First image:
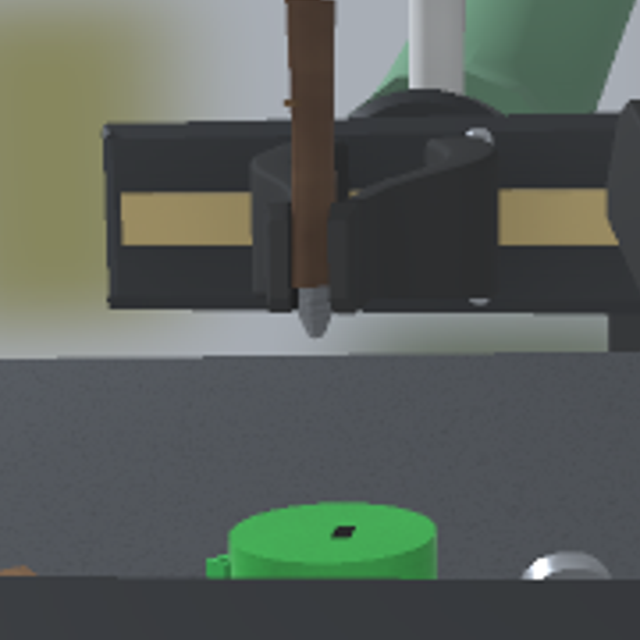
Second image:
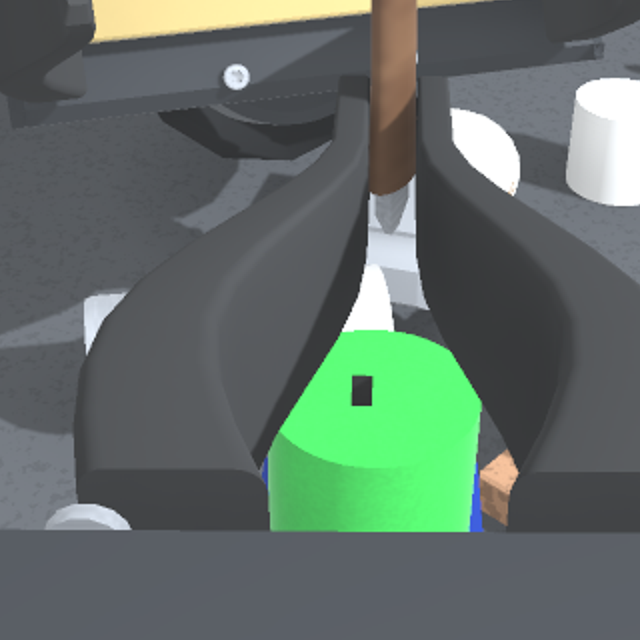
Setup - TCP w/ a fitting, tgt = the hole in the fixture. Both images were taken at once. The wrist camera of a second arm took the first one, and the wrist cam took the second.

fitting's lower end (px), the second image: [391, 229]
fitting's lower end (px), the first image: [316, 337]
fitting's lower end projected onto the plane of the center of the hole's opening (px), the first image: [324, 527]

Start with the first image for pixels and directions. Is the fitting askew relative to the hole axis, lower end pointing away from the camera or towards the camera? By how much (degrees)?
away, 1 degree

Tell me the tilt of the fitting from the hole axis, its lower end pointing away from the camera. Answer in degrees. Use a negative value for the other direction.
+1

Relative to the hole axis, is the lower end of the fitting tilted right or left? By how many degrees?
left, 1 degree
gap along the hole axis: 27.0 mm
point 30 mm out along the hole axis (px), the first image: [334, 317]
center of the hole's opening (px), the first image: [343, 532]
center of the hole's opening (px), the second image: [362, 390]

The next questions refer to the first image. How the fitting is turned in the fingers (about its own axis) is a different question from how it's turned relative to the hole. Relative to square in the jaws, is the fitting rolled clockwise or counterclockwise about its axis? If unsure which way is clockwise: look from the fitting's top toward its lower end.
clockwise
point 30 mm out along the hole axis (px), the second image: [367, 198]

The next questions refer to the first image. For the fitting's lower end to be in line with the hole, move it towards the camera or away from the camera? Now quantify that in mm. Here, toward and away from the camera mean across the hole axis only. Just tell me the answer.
towards, 2.7 mm

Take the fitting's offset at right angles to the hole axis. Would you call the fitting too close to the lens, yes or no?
No
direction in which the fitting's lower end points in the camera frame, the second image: [-0.02, 0.85, 0.53]
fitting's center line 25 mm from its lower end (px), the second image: [394, 35]
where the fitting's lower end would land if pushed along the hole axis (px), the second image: [384, 401]
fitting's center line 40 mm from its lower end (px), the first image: [311, 45]
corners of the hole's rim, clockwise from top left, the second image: [352, 375], [372, 375], [371, 406], [350, 405]

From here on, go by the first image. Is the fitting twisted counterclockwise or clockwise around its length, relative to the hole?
clockwise

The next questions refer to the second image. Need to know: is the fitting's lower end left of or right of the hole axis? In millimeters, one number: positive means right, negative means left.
+3.1

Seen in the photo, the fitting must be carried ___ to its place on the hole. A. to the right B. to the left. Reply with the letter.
B
